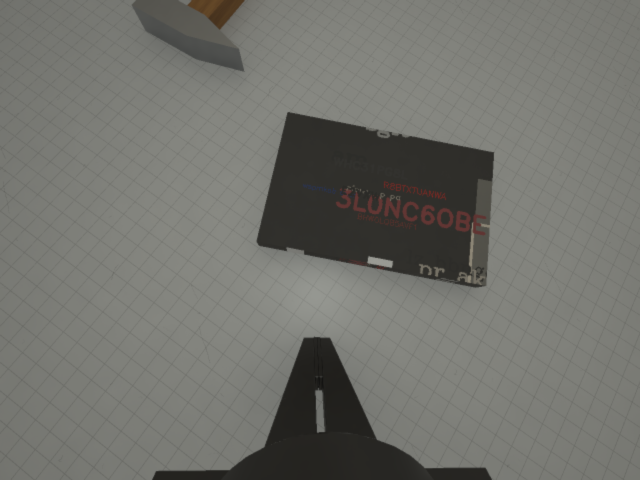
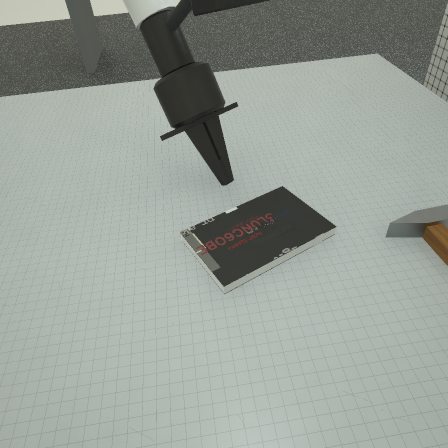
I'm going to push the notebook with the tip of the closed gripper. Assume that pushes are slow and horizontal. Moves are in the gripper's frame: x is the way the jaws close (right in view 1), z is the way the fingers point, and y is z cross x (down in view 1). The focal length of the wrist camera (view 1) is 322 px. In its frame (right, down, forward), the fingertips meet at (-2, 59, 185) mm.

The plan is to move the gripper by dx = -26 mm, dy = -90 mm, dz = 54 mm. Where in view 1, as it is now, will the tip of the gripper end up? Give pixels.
(279, 172)

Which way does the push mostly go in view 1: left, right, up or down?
up

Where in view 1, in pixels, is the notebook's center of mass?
(379, 197)

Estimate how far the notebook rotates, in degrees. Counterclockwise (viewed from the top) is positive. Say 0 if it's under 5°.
-30
